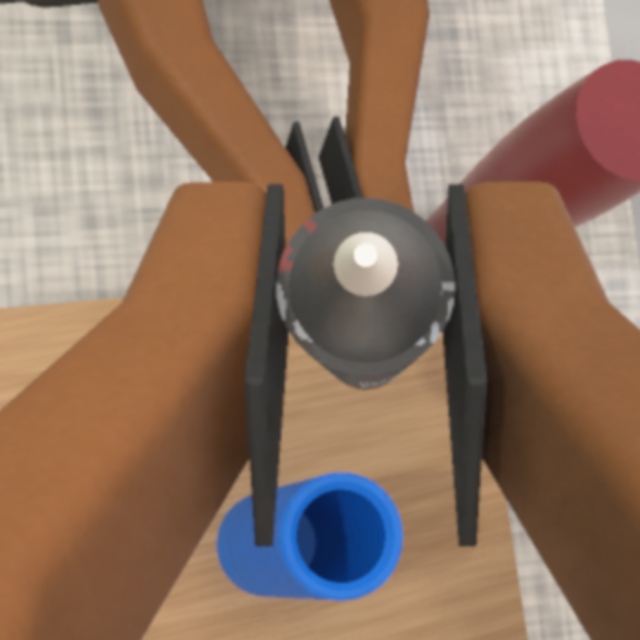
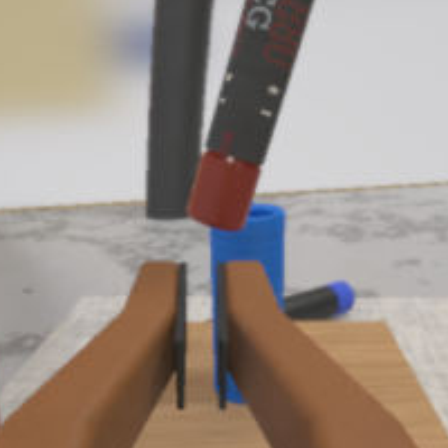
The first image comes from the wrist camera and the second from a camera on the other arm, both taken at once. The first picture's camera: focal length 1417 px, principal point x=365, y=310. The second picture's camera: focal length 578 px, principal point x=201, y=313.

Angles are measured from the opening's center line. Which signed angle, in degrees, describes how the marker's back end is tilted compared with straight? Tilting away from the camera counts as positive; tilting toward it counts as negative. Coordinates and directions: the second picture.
+4°
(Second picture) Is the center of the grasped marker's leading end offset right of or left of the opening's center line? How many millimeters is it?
left, 7.7 mm
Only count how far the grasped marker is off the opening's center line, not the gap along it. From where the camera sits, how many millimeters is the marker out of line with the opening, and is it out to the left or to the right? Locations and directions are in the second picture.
7.7 mm, to the left
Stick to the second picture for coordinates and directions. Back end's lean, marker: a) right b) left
a
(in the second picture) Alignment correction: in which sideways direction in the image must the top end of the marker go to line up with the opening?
Left
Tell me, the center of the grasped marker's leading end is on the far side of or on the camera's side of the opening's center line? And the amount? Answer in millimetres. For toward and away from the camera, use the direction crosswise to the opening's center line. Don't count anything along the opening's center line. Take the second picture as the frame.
camera's side, 28.1 mm
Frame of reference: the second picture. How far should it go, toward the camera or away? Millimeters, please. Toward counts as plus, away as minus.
-28.1 mm
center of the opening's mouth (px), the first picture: x=343, y=535
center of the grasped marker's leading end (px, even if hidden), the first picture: x=365, y=349
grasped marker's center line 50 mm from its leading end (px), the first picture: x=365, y=334
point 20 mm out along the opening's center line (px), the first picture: x=382, y=531
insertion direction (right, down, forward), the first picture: [-0.29, 0.18, 0.94]
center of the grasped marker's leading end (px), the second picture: x=214, y=223
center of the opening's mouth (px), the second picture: x=246, y=210
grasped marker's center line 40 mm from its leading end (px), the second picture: x=272, y=24
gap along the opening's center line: 3.2 mm
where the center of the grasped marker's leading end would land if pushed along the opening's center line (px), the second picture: x=214, y=238
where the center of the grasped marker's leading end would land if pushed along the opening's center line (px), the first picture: x=359, y=352
